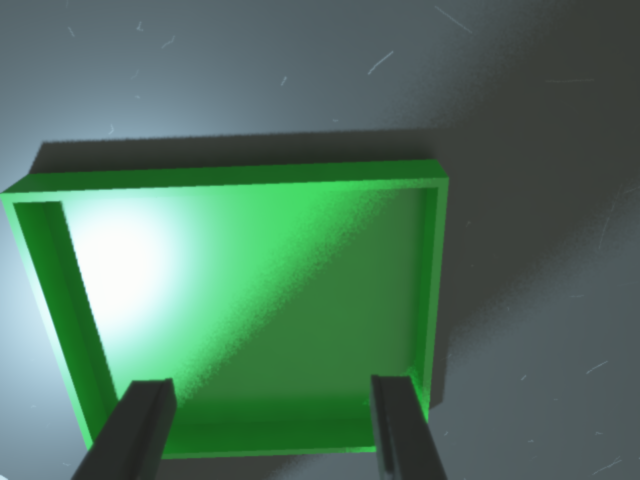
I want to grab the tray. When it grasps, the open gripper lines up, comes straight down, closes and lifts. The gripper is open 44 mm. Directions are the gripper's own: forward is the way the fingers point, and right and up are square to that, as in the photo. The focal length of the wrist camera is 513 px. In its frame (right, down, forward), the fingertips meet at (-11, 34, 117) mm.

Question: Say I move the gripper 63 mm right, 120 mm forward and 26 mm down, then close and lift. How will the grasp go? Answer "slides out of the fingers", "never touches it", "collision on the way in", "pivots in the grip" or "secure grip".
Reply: secure grip

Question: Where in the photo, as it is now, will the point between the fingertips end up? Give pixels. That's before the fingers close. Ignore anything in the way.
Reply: (430, 241)

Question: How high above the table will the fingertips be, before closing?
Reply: 13 mm

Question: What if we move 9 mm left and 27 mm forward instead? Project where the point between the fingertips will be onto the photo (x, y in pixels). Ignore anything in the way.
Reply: (245, 318)

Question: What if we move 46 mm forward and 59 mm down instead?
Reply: (289, 421)

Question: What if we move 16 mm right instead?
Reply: (344, 388)

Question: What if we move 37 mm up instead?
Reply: (265, 244)

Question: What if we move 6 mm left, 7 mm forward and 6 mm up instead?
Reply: (248, 349)

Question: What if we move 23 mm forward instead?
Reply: (278, 326)

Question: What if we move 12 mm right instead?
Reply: (324, 388)
